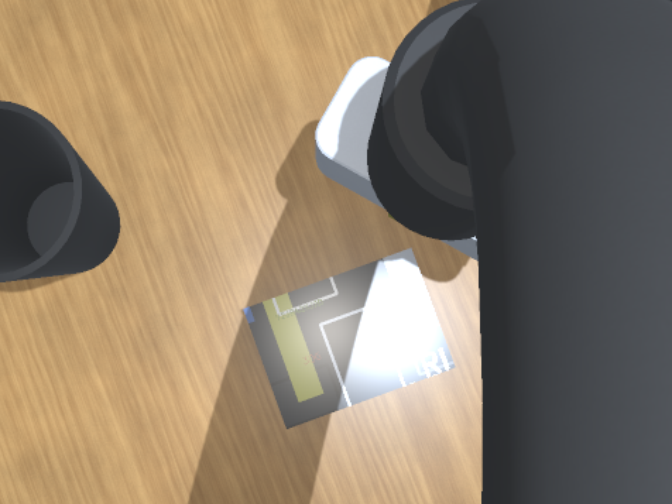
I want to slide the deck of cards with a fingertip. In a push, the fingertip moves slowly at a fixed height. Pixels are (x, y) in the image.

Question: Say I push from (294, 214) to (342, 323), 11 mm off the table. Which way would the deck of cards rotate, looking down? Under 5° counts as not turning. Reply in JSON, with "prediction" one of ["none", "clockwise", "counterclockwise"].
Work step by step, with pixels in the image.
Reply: In the image, it goes mostly down.
The center of mass is at (348, 337).
The push's line passes through the center of mass.
Pushing down, through the center of mass, slides it with almost no turn.
Answer: {"prediction": "none"}
